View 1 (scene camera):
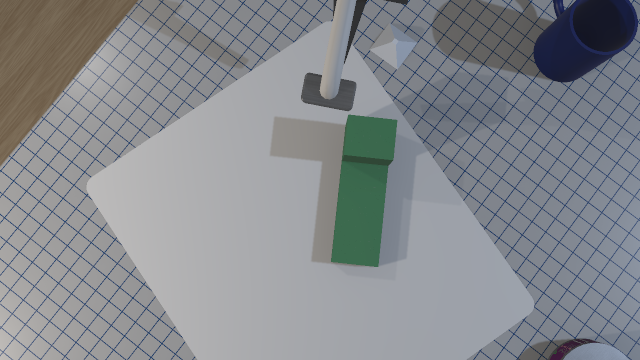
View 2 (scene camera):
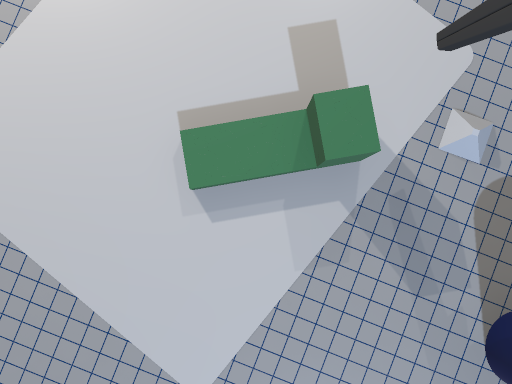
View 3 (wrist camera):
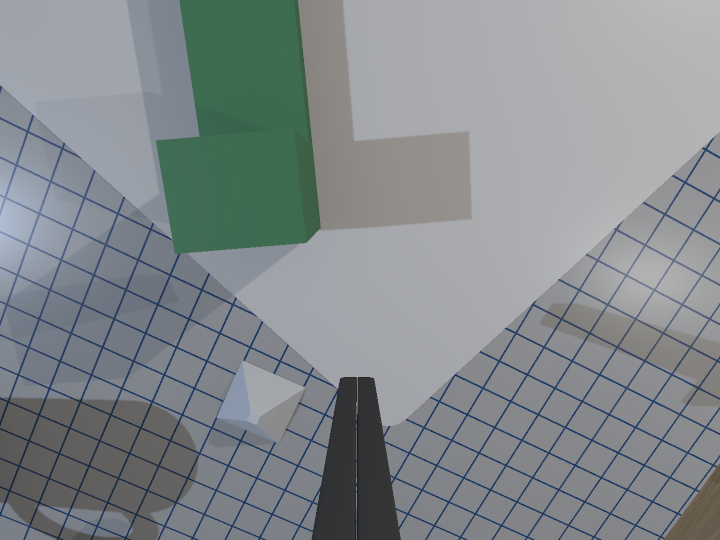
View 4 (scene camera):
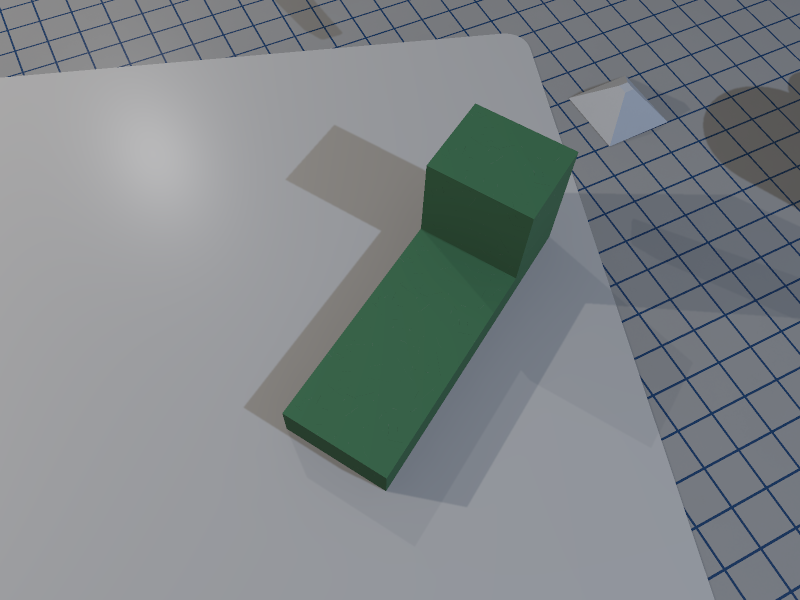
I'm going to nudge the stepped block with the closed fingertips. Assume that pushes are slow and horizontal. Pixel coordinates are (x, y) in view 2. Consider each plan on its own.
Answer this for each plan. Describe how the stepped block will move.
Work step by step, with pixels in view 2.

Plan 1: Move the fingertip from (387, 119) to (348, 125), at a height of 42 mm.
Center of mass: (299, 139)
Looking along the push, its line passes 1 mm right of the center of mass.
That leaves almost no lever to turn it.
Answer: It slides along with almost no turn.

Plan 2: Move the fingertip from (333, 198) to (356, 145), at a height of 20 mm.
Center of mass: (299, 139)
Looking along the push, its line passes 46 mm right of the center of mass.
Pushing on the right turns it counterclockwise.
Answer: It slides, and turns counterclockwise by about 15° (seen from above).
